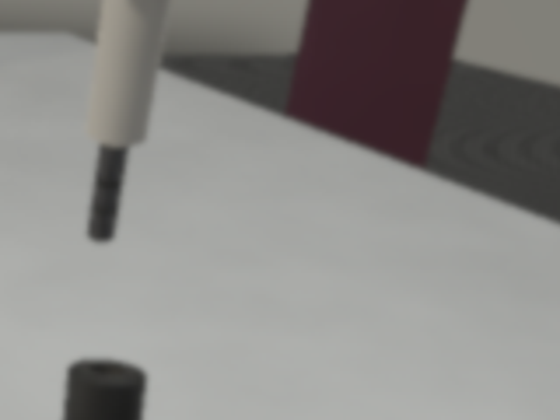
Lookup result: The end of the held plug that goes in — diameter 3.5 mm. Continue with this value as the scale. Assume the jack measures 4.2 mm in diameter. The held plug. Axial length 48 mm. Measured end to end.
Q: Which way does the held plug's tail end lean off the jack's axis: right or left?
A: Right
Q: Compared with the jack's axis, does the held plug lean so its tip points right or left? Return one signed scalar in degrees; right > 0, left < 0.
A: -3
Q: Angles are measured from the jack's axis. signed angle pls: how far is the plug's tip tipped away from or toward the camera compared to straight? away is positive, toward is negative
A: +20°
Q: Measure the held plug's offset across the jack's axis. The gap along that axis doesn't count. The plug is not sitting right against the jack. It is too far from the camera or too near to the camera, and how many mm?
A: Too far from the camera, by 18.0 mm.
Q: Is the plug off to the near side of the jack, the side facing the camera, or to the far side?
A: far
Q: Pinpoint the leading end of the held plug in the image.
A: (100, 238)
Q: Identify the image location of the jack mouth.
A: (107, 369)
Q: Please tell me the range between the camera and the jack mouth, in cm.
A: 11.4 cm
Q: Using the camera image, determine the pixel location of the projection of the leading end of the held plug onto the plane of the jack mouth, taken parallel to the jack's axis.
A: (91, 325)
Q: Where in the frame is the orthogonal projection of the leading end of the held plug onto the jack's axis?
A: (117, 269)
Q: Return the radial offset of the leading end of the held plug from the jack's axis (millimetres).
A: 18.2 mm
